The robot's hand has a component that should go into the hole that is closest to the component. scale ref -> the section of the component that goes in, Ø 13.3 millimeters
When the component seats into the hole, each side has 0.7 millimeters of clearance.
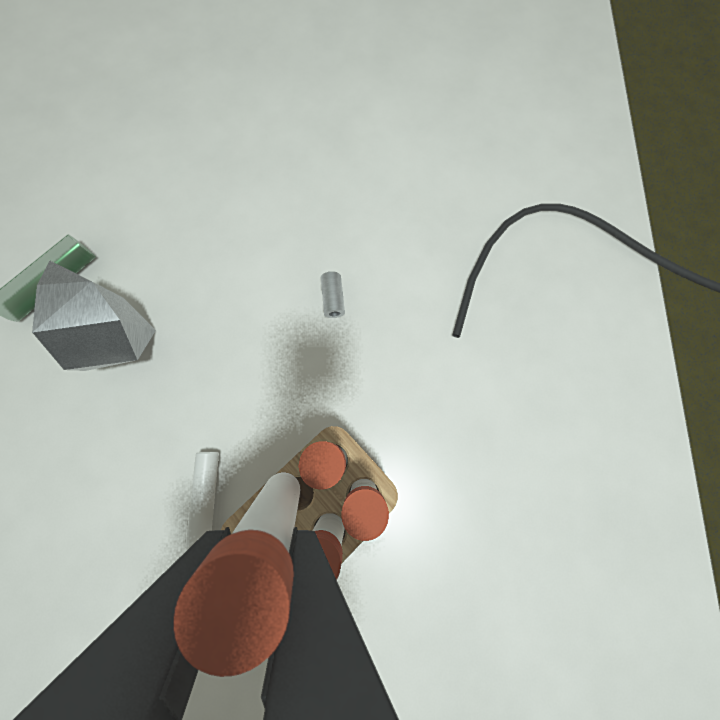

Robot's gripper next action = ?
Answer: Tilt the component's back end 8 deg left and 5 deg up in the image, pivoting on its leading end. Shift the component 5.1 mm down in the image. Then guide it straight in.
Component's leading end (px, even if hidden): (282, 490)
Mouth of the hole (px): (297, 493)
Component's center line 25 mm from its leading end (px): (275, 508)
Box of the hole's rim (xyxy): [281, 477, 313, 510]
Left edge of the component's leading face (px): (266, 490)
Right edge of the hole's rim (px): (313, 493)
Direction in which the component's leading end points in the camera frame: [-0.14, 0.16, 0.98]
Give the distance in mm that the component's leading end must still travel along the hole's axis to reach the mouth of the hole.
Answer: Can't tell exactly from nearly end-on: roughly 18 to 36 mm. A side view would help.
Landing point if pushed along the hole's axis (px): (297, 482)
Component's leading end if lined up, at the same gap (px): (282, 504)
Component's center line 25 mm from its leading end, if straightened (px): (264, 500)
